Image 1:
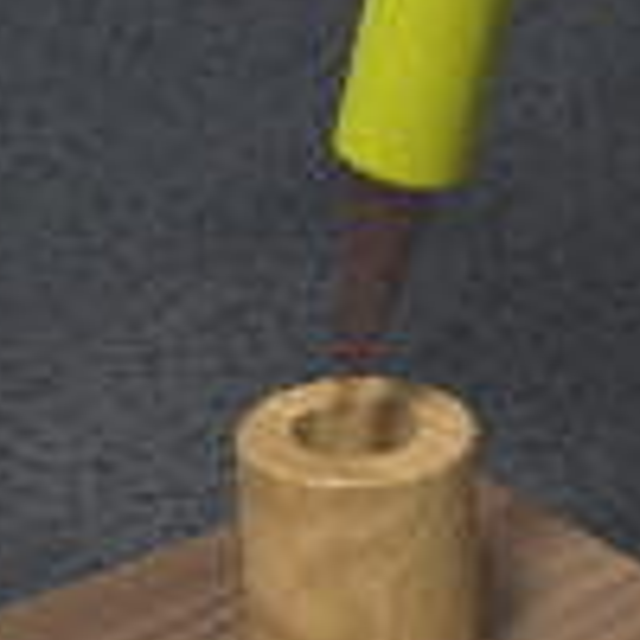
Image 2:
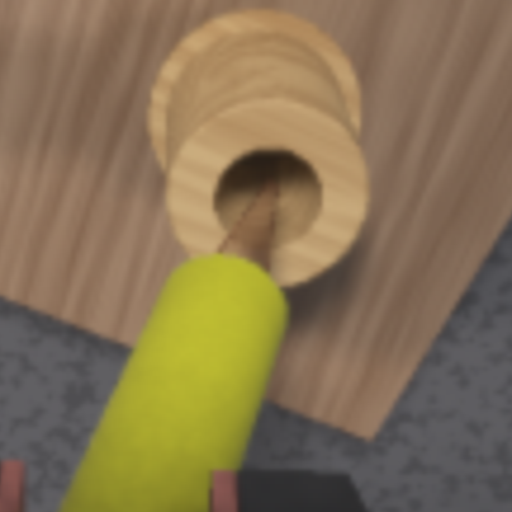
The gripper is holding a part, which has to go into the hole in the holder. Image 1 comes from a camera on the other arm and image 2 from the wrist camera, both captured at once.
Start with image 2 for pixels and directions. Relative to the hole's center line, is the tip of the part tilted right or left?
Right
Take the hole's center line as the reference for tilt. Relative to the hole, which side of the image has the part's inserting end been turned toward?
Right
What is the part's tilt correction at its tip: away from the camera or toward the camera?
The tip needs 2° away from the camera.
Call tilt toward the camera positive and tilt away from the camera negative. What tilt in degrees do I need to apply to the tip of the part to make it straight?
-2°
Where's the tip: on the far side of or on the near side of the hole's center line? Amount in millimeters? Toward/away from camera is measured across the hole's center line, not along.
Near side, 2.2 mm
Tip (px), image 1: (340, 415)
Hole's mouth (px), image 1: (356, 428)
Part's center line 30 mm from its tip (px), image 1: (412, 114)
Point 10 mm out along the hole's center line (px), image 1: (351, 328)
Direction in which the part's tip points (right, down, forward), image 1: [-0.23, 0.84, 0.50]
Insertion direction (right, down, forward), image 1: [0.01, 0.88, 0.48]
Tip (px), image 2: (272, 187)
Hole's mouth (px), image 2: (267, 199)
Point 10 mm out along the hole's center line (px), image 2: (273, 236)
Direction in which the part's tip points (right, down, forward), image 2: [0.25, -0.60, 0.76]
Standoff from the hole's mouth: 2.3 mm
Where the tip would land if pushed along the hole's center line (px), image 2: (270, 179)
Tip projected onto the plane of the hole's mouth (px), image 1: (341, 438)
